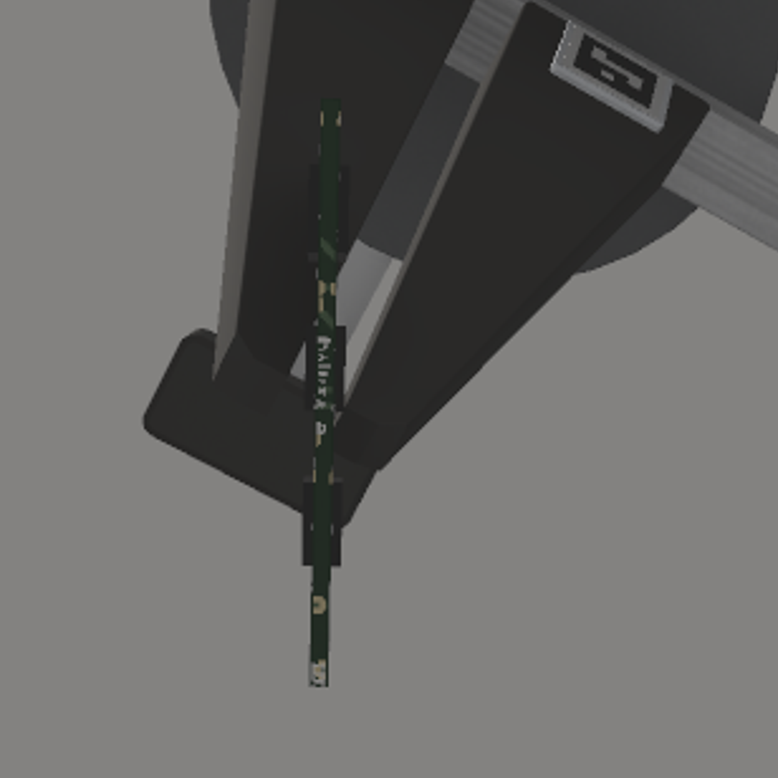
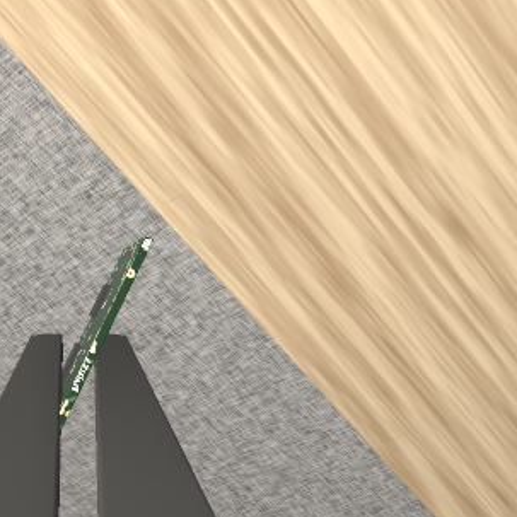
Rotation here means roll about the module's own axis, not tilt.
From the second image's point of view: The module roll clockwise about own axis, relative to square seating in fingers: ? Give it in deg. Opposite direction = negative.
+26
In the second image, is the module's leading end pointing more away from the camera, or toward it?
away
